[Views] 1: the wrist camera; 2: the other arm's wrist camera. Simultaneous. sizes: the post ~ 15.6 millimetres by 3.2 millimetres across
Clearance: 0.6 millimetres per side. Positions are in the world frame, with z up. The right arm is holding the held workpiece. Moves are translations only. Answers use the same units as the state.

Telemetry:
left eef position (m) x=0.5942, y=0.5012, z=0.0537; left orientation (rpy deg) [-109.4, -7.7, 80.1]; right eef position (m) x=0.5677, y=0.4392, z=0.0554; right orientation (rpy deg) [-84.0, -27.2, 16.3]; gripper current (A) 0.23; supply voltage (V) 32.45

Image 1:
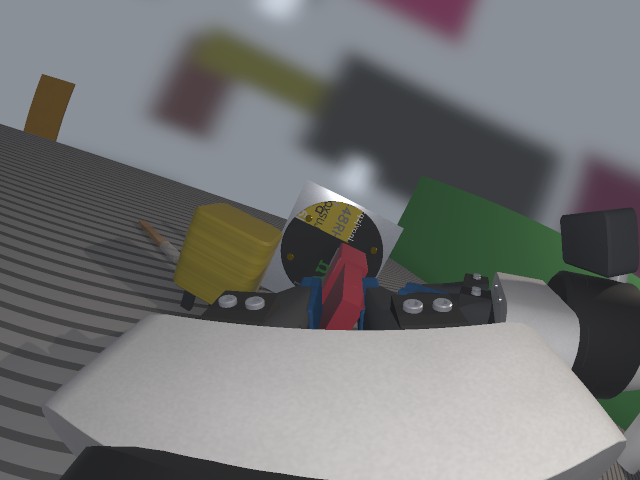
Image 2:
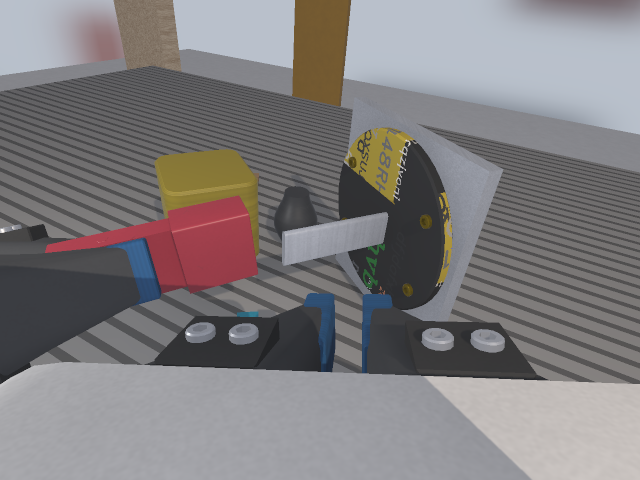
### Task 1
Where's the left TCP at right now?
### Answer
x=0.5942, y=0.5012, z=0.0537
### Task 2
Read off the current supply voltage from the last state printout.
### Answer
32.45 V
